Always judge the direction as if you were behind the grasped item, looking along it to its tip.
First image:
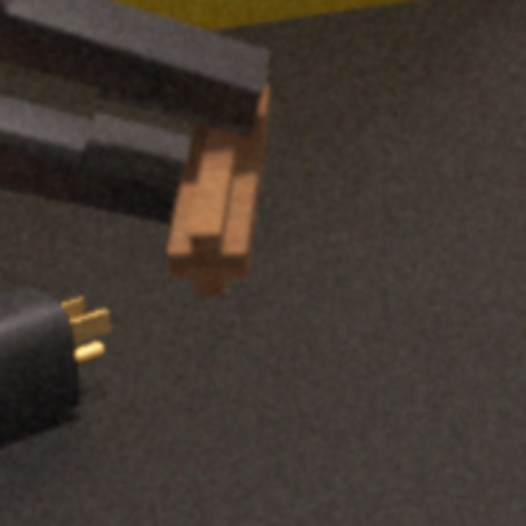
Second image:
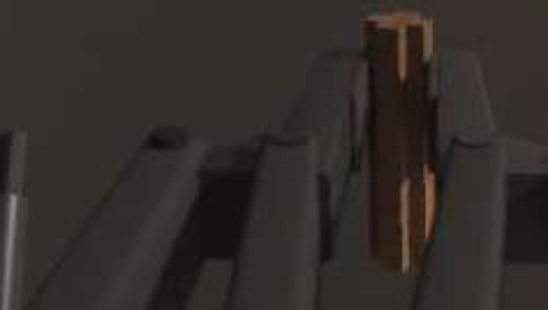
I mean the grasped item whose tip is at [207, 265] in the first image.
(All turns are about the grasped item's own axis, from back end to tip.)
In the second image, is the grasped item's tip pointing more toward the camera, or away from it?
away

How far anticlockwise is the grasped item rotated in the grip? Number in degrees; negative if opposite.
-19
